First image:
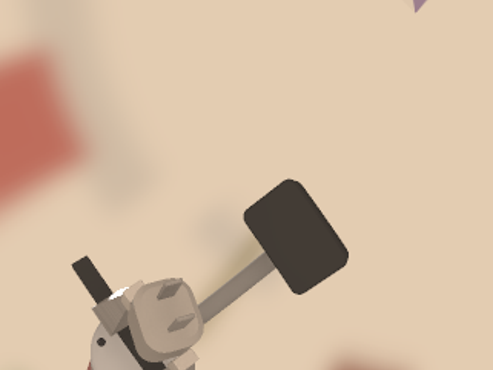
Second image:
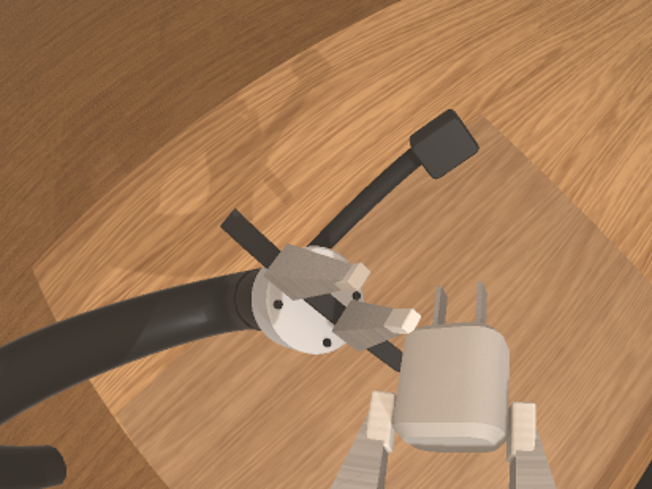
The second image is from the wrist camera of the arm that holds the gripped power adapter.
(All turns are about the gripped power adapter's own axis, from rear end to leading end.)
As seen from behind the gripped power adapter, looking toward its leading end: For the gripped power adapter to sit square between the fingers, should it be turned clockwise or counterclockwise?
clockwise
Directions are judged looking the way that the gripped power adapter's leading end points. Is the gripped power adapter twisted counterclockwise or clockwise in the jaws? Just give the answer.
counterclockwise
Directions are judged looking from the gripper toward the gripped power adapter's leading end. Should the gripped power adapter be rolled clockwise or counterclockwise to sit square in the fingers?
clockwise
